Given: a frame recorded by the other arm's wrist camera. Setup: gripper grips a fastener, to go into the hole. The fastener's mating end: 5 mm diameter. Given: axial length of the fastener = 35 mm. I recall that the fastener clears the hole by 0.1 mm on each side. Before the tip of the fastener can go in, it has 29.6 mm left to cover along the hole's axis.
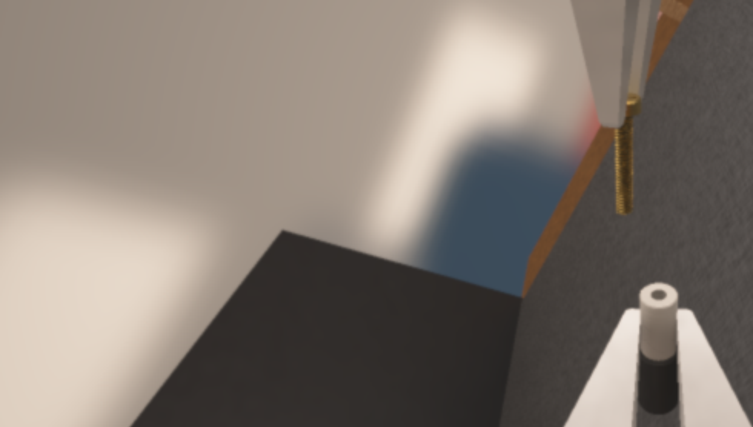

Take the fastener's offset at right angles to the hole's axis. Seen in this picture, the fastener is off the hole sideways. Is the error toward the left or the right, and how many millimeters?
Toward the left, 10.1 mm

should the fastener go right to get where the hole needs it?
yes

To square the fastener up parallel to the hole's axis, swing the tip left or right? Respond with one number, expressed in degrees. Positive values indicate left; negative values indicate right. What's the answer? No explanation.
-1

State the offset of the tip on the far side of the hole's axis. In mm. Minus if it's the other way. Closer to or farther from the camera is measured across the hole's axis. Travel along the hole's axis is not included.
2.9

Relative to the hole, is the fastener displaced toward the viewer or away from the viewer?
Away from the viewer

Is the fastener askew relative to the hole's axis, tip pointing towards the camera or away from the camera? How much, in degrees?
towards, 2°
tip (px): (624, 210)
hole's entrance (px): (658, 294)
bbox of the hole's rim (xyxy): [650, 289, 666, 300]
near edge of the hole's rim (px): (659, 300)
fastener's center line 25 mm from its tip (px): (624, 131)
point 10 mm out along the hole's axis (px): (658, 269)
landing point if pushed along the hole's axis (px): (627, 289)
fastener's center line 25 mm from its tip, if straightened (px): (621, 132)
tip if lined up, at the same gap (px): (659, 215)
